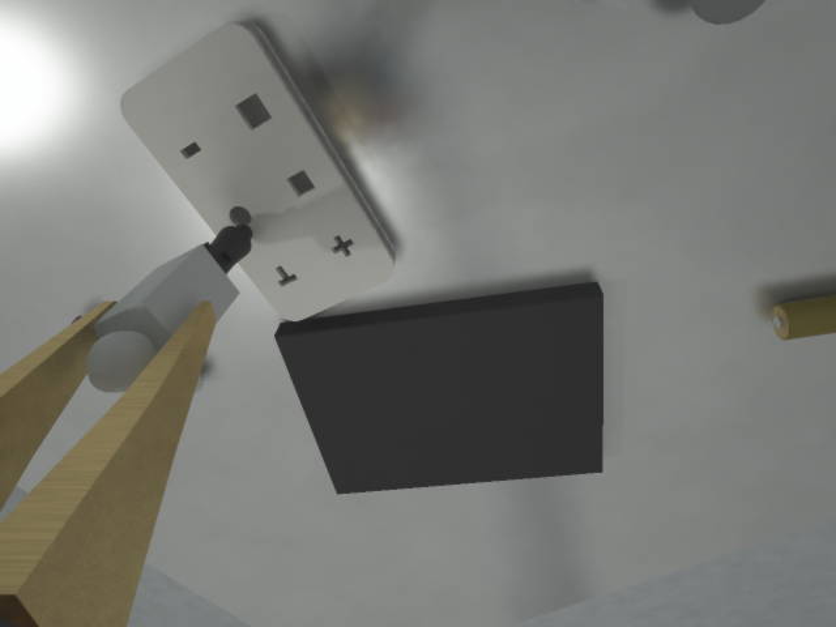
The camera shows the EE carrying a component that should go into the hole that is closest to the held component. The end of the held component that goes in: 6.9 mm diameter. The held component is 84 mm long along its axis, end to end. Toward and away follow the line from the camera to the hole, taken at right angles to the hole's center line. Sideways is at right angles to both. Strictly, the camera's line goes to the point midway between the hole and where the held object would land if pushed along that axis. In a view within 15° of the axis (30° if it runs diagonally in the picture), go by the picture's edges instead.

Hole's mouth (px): (240, 216)
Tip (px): (243, 232)
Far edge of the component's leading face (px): (239, 238)
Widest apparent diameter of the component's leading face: 20 px
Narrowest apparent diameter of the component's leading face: 16 px
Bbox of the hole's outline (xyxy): [229, 206, 251, 226]
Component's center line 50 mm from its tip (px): (175, 304)
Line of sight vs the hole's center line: 31°
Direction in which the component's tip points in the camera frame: [0.12, -0.54, 0.84]
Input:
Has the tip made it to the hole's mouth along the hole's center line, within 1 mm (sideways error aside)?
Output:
Yes
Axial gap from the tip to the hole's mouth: 0.4 mm
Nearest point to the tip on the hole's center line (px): (239, 217)
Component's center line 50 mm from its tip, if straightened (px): (187, 306)
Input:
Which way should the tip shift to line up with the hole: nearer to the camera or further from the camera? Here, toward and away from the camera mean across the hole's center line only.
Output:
Nearer
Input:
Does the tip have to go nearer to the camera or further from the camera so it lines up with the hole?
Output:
Nearer
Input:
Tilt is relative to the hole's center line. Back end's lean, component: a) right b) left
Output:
b
